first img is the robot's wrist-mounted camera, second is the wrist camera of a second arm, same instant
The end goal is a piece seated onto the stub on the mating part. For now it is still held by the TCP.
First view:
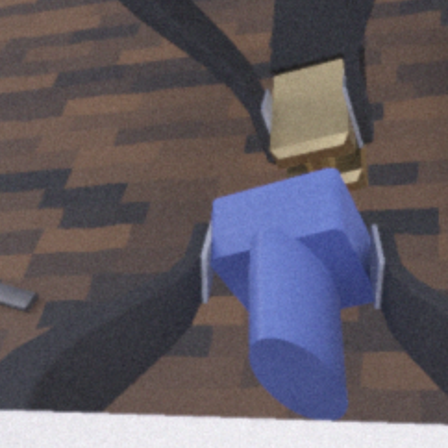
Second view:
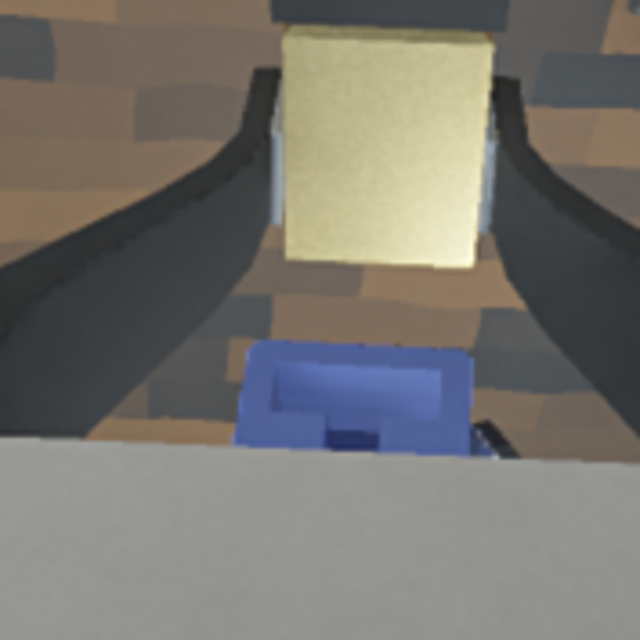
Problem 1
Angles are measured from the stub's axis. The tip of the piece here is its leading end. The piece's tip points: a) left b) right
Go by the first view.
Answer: a
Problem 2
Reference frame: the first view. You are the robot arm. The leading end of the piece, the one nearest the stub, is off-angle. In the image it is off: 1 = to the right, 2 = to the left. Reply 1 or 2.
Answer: 2
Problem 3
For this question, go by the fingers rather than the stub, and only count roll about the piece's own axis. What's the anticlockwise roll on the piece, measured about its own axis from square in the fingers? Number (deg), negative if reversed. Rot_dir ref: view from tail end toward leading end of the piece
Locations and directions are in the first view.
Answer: +21.5
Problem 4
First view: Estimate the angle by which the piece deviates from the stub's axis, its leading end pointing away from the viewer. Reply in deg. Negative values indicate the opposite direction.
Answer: -3.0
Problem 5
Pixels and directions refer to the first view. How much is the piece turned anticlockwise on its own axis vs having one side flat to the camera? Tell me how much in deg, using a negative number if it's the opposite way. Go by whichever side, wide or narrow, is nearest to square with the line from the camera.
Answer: +18.8
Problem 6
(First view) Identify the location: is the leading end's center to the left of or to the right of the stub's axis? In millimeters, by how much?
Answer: 6.2 mm left
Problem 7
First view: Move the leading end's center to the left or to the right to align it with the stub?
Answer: right
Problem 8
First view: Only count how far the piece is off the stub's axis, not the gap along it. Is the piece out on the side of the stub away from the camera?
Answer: No
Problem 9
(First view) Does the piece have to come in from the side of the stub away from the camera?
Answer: No
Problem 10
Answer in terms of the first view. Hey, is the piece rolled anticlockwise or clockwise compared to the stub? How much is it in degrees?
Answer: 2.2° anticlockwise
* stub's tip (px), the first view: [320, 174]
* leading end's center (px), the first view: [294, 222]
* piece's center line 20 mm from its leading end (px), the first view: [297, 293]
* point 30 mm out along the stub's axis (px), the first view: [320, 262]
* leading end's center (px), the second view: [351, 435]
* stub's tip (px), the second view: [380, 213]
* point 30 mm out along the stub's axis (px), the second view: [374, 379]
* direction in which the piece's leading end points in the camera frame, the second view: [-0.01, -0.75, -0.66]
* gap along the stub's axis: 26.8 mm
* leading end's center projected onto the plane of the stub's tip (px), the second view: [355, 283]
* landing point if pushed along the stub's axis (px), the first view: [297, 144]
